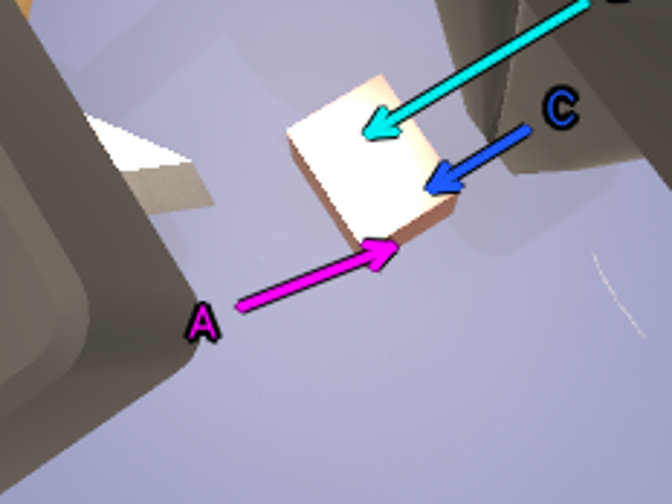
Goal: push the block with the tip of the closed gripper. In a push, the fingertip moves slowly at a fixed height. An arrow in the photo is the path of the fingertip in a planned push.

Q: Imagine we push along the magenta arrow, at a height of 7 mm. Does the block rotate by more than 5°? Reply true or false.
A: true
